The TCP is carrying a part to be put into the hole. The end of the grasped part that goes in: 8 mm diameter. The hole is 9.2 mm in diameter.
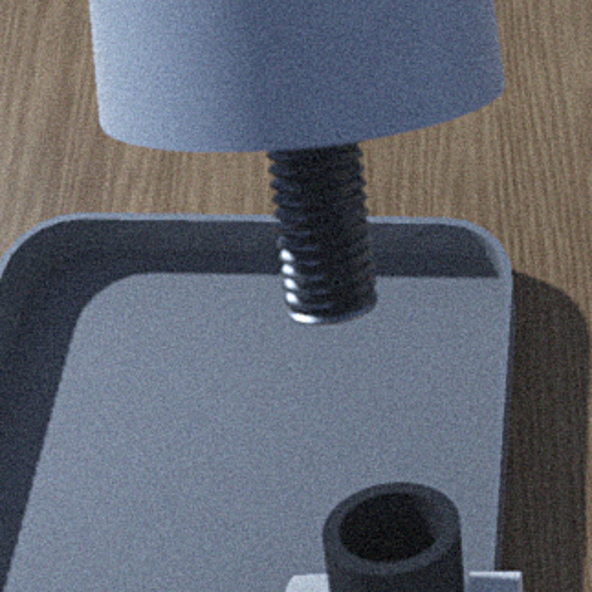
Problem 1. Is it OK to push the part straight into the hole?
No. Tilt the part's rear end 9° to the near side, pivoting on its tip. Shift the part 3.2 mm right and 5.8 mm to the near side. Then slide it straight in.
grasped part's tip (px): (332, 308)
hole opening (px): (391, 526)
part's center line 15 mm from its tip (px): (313, 139)
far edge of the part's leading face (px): (331, 292)
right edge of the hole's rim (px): (443, 518)
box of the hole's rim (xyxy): [339, 492, 443, 562]
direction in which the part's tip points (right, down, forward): [0.05, 0.96, 0.28]
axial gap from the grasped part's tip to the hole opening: 19.5 mm
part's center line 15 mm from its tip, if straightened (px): (315, 149)
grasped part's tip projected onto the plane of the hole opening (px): (352, 489)
